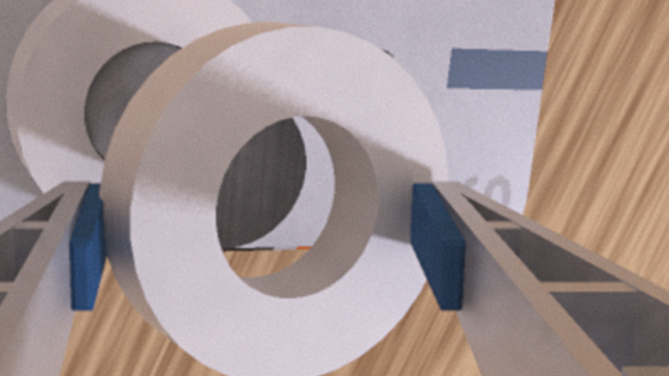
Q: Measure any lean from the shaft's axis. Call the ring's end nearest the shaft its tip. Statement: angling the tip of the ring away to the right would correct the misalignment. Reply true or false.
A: true
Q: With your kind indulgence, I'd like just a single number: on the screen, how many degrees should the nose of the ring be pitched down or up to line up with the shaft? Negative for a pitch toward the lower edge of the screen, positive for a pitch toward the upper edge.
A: +5°
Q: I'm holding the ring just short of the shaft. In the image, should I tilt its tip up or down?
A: Up
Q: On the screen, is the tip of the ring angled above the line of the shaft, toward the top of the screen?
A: No
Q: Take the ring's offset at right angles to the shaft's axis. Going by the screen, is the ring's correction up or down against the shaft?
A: The correction is up on the screen.
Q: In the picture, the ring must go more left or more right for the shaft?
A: More left
